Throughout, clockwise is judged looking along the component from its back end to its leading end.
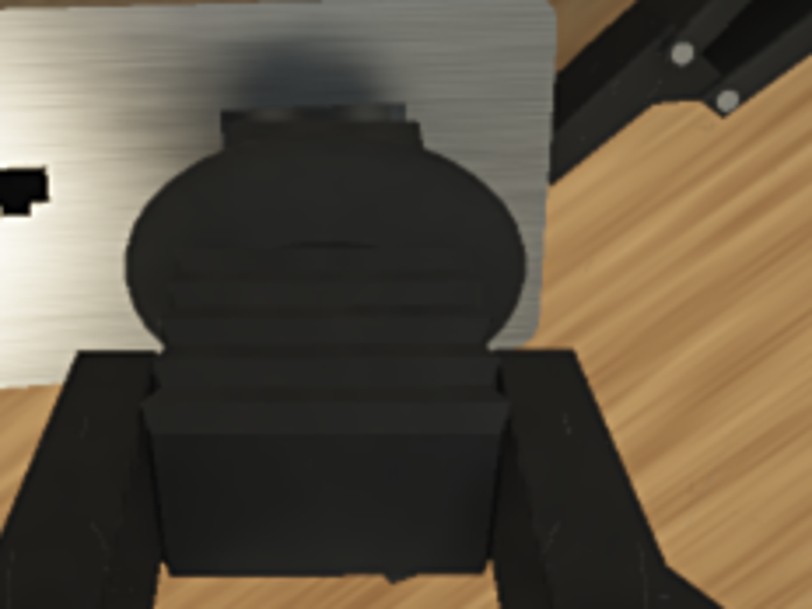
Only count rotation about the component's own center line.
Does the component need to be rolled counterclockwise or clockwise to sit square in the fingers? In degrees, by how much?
0.0°
